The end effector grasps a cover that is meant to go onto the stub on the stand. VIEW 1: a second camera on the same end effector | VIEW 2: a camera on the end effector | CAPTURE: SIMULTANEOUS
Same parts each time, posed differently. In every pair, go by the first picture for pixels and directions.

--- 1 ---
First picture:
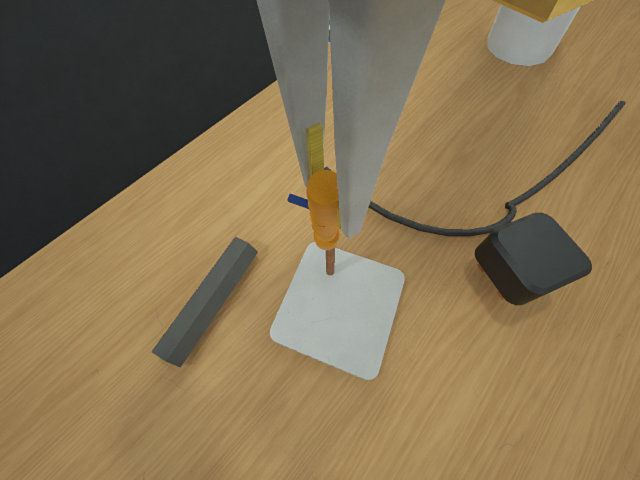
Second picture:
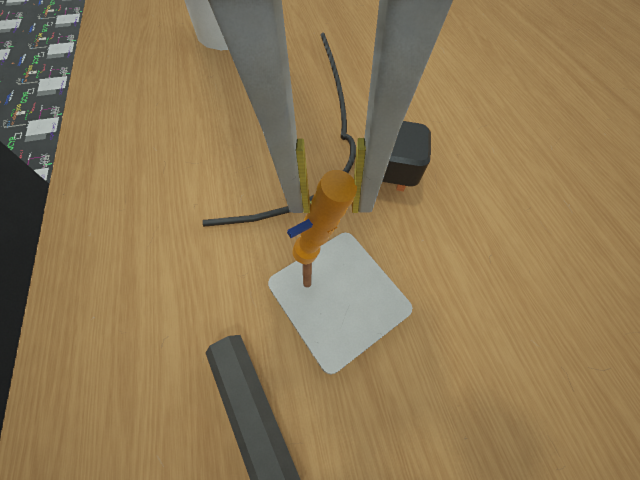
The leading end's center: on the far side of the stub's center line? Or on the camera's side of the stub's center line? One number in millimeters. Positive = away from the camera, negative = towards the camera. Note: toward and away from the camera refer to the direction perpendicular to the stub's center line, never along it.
-0.1
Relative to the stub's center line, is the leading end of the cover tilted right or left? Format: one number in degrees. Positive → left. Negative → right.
0
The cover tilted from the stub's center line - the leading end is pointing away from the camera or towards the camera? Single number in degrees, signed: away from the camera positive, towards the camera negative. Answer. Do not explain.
+12
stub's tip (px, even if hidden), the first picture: (330, 245)
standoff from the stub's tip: 9.9 mm

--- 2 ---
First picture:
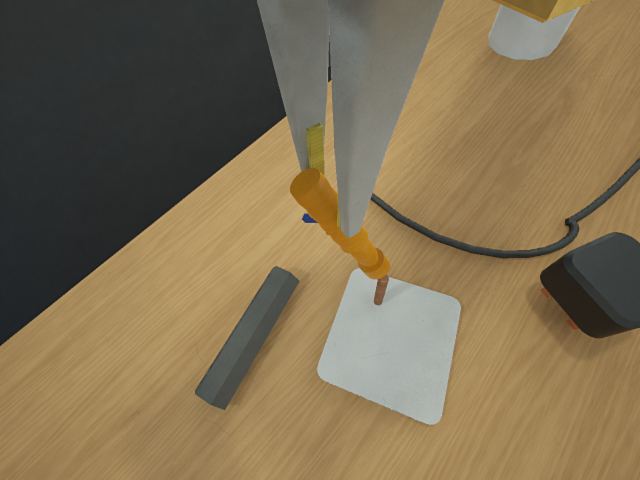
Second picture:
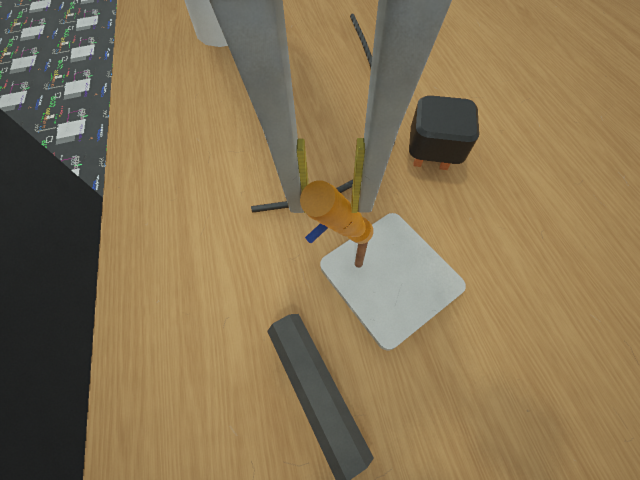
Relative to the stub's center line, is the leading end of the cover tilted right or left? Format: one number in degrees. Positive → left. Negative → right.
-26
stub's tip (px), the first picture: (383, 277)
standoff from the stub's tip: 11.2 mm

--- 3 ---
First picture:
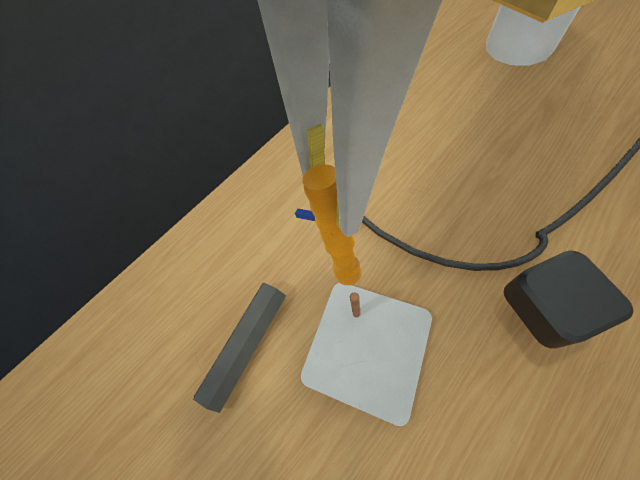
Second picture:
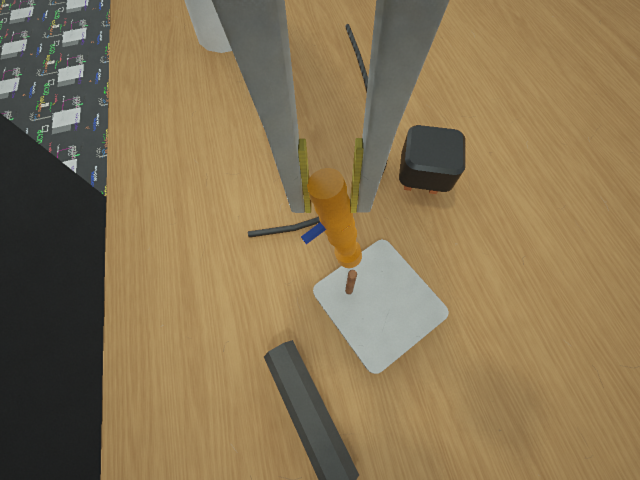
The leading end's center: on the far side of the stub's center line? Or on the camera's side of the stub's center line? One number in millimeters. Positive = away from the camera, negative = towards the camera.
+3.3
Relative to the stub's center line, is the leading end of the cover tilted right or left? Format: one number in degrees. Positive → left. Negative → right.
-4
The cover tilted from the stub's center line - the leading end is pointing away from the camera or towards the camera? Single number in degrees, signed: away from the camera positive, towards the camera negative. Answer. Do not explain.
-9
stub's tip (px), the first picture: (354, 296)
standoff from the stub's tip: 29.5 mm

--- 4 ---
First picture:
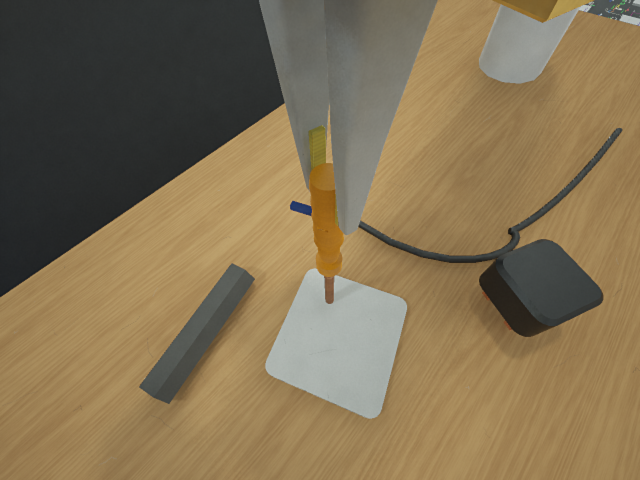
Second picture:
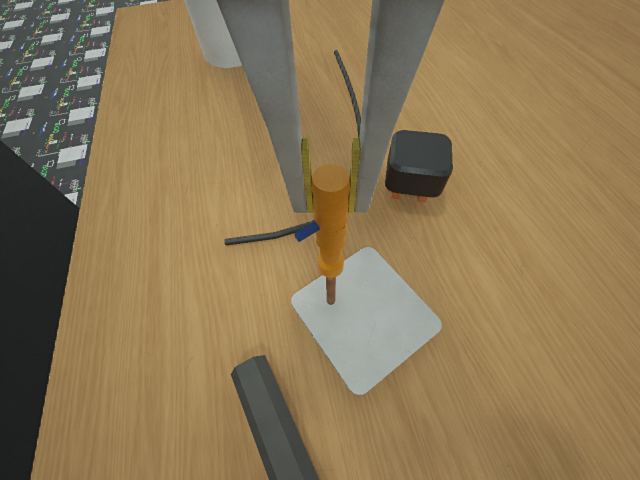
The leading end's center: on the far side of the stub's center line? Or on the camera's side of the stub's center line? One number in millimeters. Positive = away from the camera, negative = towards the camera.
0.0
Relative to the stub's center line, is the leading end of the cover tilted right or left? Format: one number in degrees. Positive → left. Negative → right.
0
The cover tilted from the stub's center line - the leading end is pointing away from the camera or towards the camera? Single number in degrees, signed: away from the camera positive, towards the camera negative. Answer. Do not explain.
0
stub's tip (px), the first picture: (329, 273)
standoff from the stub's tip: 10.3 mm

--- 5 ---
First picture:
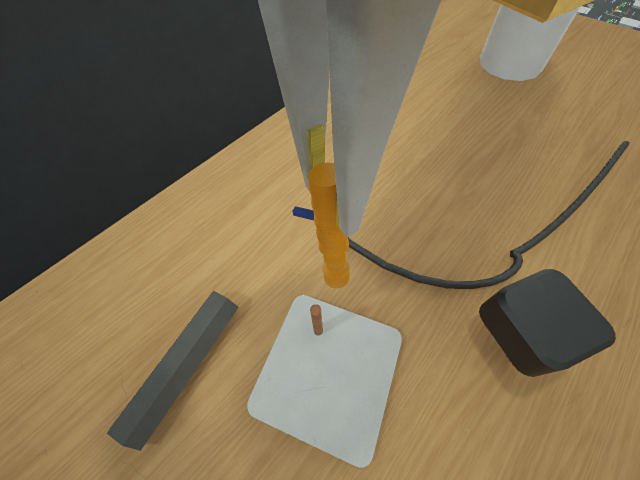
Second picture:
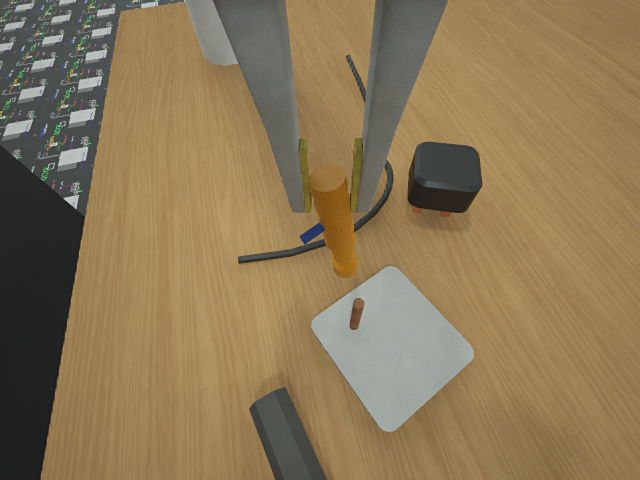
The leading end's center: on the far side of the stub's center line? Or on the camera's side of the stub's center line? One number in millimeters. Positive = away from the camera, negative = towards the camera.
+14.5
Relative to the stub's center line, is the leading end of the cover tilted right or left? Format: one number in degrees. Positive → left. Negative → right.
-4
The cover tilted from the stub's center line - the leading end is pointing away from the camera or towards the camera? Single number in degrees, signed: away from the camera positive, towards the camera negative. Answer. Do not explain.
-7
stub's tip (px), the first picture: (315, 309)
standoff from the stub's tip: 6.7 mm
